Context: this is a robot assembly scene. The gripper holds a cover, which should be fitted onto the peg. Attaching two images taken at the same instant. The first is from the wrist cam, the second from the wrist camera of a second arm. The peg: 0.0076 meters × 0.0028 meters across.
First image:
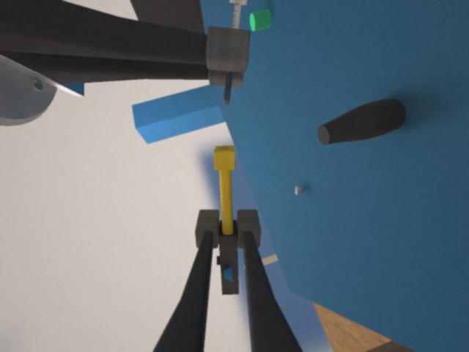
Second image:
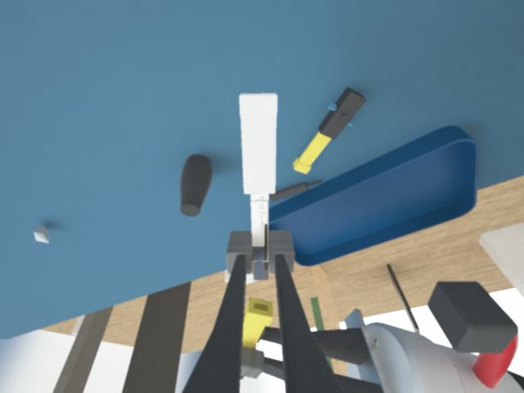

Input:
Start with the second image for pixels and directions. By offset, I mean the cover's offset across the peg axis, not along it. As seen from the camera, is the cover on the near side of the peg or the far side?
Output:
far
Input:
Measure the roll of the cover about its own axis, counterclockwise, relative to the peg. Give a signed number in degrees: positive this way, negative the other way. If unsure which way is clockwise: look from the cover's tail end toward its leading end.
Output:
3
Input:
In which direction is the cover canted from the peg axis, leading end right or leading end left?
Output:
Right
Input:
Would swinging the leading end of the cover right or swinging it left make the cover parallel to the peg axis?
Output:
Left
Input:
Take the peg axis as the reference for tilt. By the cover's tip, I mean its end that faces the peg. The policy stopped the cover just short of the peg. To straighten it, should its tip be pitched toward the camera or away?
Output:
Its tip should be pitched away from the camera.
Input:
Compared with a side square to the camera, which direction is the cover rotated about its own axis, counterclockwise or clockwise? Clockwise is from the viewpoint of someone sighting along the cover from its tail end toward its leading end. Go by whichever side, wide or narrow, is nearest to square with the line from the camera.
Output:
Clockwise
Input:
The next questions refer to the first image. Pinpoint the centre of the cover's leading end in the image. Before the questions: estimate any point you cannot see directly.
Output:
(224, 148)
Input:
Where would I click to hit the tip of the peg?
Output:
(226, 102)
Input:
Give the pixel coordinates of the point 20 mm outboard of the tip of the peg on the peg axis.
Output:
(221, 145)
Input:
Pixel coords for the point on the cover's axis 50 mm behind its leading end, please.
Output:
(228, 238)
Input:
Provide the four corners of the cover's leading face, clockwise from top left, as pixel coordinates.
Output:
(215, 145), (234, 145), (234, 151), (213, 152)
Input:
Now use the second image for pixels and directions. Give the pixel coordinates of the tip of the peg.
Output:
(260, 279)
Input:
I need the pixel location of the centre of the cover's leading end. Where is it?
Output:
(261, 306)
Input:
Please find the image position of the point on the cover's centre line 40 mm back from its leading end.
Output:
(245, 342)
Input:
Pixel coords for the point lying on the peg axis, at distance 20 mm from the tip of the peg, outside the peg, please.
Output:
(261, 308)
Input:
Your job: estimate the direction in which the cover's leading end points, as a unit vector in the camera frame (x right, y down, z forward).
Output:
[0.26, -0.81, -0.52]
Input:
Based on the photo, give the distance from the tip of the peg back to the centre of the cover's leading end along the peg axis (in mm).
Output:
21.2 mm
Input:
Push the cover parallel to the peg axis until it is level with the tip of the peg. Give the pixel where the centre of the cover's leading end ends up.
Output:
(260, 276)
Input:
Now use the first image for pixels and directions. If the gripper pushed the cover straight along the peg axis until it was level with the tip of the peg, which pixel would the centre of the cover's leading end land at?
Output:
(229, 103)
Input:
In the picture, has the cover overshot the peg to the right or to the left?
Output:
It has overshot to the right.
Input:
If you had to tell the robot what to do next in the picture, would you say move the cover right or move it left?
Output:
I'd say move it left.
